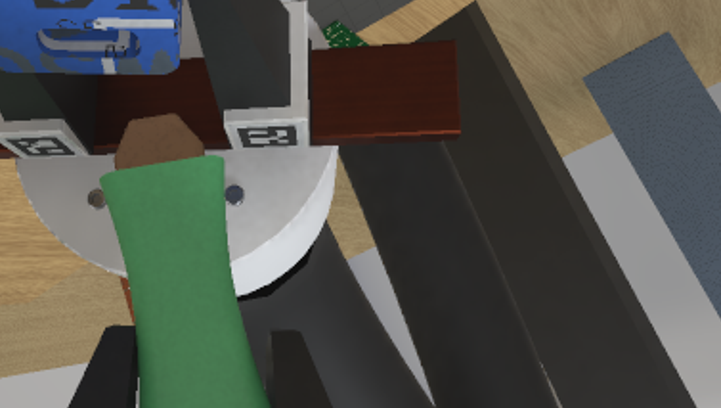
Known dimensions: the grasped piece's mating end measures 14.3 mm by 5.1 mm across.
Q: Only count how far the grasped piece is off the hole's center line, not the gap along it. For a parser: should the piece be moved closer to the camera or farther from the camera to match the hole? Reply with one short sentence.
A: It should be moved closer to the camera.
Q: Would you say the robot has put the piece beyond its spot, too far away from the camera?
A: Yes
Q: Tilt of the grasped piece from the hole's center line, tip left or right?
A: Left
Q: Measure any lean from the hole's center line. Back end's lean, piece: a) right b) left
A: a
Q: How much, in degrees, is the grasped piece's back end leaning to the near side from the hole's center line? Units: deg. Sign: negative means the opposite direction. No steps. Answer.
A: -7
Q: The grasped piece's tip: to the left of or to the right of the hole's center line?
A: Right
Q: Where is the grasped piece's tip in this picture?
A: x=153, y=120
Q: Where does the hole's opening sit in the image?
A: x=88, y=44
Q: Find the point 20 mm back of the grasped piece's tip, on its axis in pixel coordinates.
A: x=173, y=239
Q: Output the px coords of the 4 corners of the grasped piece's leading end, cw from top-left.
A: x=128, y=120, x=176, y=112, x=177, y=120, x=129, y=127
